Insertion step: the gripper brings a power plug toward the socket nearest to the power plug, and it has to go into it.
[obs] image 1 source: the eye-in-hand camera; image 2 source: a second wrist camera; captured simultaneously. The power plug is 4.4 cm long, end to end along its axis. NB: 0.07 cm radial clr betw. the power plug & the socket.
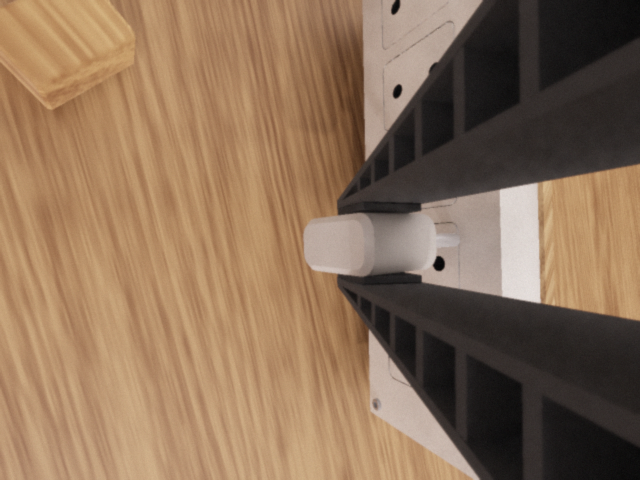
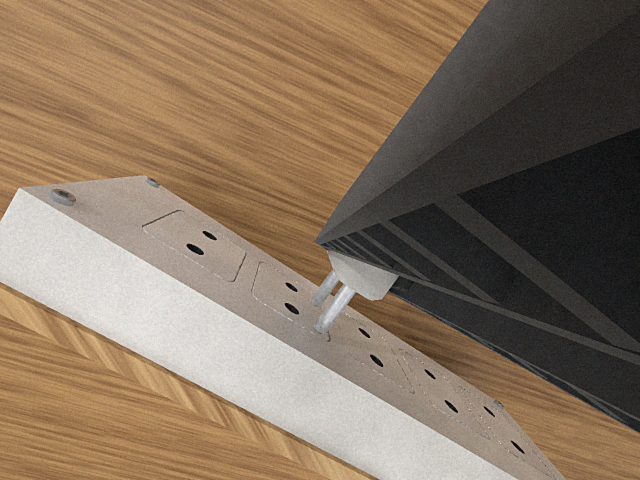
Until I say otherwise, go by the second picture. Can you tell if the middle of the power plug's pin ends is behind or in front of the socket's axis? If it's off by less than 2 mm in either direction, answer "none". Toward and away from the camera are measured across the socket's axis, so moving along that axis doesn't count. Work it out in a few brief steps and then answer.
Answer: The second picture: tip at (316, 316), socket at (291, 297)
The first picture: tip at (432, 240), socket at (418, 262)
Let g be the gap along the axis, d the offset away from the second picture's camera, and s the offset to the right in the second picture
s ≈ 10.6 mm
In the second picture it looks -0.2 mm out along the axis: 0.95 g + 0.31 d - 0.01 s = -0.2
In the first picture it looks -5.5 mm out along the axis: 0.68 g + 0.68 d - 0.27 s = -5.5
Solving: g = 1.7 mm, d = -5.6 mm
So: In front

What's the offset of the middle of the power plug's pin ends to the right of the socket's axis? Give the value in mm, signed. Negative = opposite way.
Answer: 10.6

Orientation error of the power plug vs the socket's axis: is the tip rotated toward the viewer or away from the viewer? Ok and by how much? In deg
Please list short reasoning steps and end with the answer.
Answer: If it were straight, the power plug would be seen about 72° from end-on
It's seen about 71° from end-on
Its back end leans 72 - 71 = 1° toward the viewer, so its tip points away from the viewer
So: 1° away
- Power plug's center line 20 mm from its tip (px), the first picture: (391, 242)
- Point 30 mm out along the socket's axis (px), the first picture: (355, 266)
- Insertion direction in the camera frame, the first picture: [0.86, -0.01, 0.51]
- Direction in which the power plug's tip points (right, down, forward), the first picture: [0.86, -0.03, 0.52]
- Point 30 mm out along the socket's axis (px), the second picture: (342, 227)
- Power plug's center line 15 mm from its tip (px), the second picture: (342, 279)
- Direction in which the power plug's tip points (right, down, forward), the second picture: [-0.56, 0.81, 0.15]
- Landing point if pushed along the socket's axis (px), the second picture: (313, 320)
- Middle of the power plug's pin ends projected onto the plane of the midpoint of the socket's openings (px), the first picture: (436, 239)
